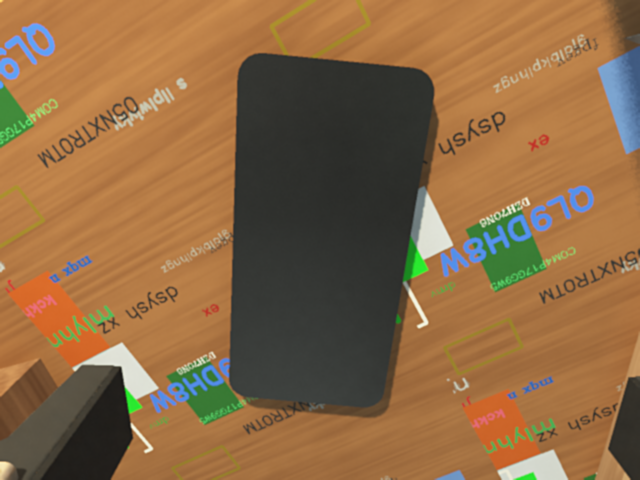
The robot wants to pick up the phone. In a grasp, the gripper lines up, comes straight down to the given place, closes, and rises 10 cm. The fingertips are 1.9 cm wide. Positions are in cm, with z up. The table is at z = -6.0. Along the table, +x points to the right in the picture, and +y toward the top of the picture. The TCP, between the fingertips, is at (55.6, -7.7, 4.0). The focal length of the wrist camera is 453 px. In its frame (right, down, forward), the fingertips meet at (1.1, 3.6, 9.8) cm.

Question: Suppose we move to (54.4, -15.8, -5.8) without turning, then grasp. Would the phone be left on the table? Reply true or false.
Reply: true

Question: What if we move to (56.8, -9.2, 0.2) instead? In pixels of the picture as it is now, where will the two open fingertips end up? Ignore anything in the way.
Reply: (223, 359) and (568, 366)
